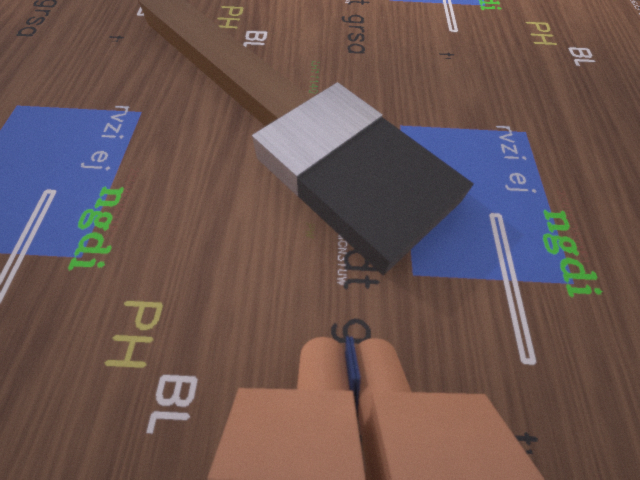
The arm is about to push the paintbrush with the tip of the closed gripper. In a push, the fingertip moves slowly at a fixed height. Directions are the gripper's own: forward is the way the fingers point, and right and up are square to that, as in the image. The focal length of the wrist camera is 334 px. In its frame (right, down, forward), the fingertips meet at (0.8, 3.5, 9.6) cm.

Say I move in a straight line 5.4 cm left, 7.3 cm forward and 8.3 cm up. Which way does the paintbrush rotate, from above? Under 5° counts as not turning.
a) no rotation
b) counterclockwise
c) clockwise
a
